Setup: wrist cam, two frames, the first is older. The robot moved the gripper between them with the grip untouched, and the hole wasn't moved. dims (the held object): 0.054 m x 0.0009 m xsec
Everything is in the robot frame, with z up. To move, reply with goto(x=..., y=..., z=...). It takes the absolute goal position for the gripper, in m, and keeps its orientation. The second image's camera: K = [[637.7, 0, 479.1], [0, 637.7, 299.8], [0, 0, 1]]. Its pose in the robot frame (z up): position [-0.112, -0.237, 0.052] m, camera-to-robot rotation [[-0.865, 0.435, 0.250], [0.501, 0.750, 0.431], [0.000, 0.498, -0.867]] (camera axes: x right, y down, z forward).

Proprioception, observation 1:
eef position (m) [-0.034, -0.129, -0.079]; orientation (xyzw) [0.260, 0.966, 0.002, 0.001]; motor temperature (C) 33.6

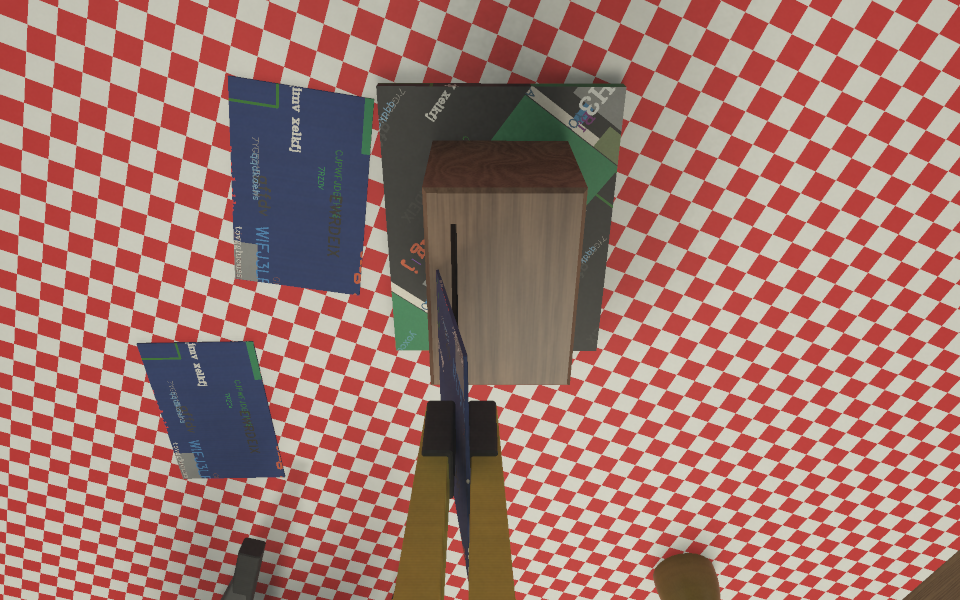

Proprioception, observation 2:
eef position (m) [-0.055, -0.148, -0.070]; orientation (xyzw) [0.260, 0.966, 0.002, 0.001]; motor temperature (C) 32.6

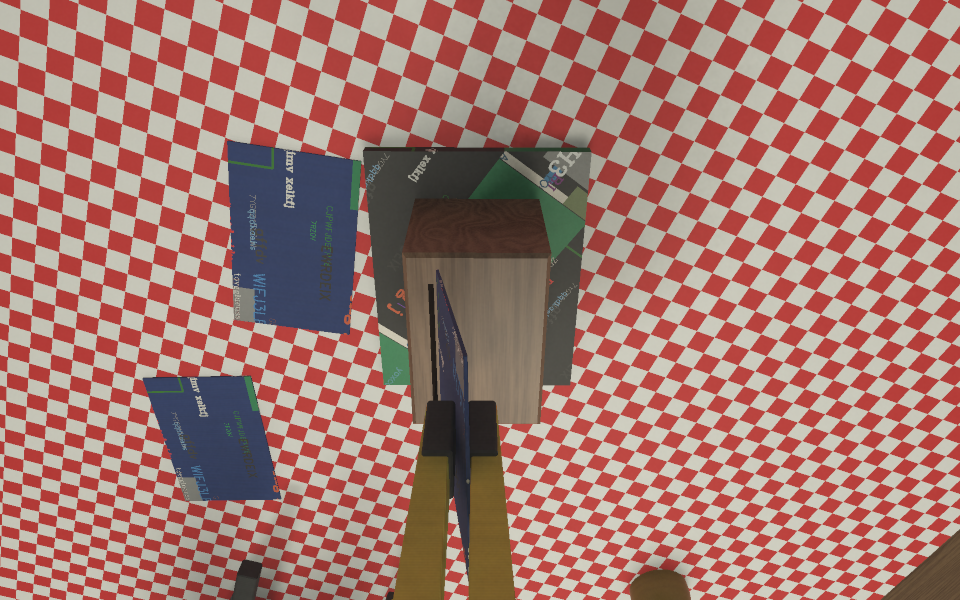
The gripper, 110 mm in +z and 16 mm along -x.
goto(x=-0.071, y=-0.148, z=0.040)
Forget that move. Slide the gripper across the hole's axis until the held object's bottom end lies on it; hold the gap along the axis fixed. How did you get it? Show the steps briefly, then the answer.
Now at [-0.055, -0.148, -0.070]
Move by [0.009, 0.009, 0.000]
x: -0.055 + 0.009 = -0.046
y: -0.148 + 0.009 = -0.139
z: -0.070 + 0.000 = -0.070
So: goto(x=-0.046, y=-0.139, z=-0.070)
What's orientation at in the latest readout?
[0.260, 0.966, 0.002, 0.001]
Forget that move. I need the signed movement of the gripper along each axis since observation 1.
[-0.021, -0.019, 0.009]
